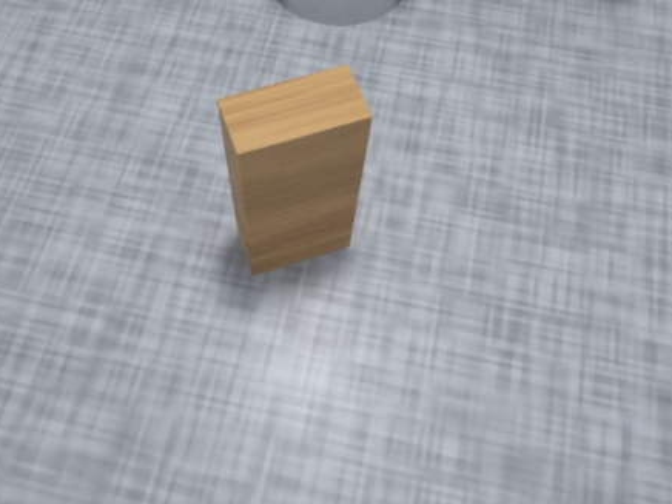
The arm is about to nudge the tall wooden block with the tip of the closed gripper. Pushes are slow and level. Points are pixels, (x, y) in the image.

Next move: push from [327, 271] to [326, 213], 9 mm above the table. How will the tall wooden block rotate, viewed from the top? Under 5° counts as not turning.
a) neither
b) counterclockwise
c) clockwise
b
